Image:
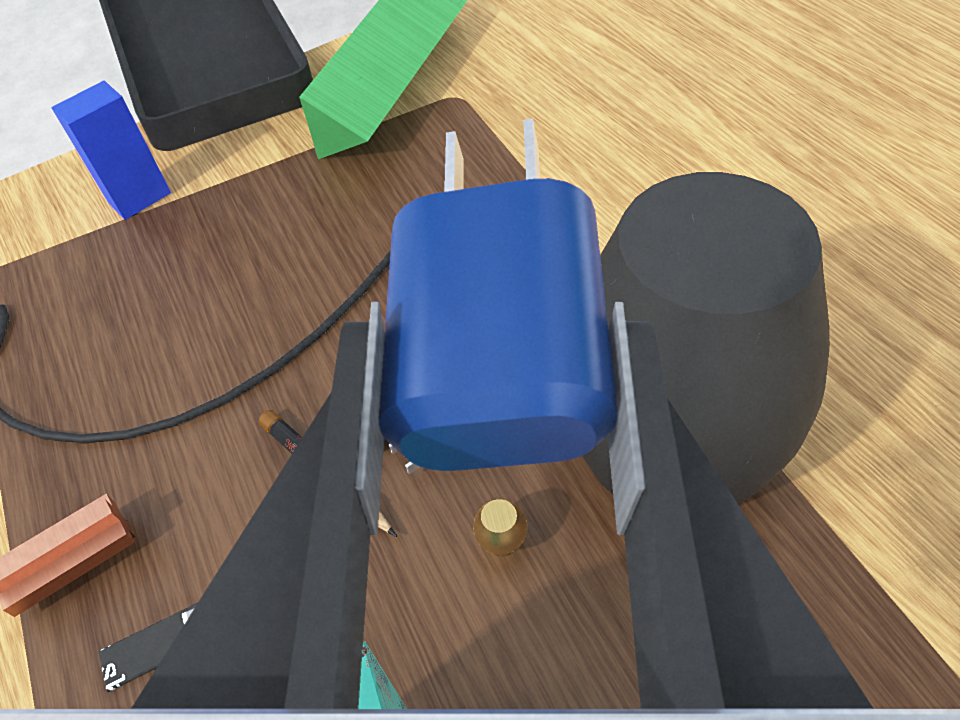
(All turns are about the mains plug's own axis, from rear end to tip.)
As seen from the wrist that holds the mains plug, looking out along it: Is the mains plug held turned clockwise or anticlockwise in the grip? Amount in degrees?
anticlockwise, 12°
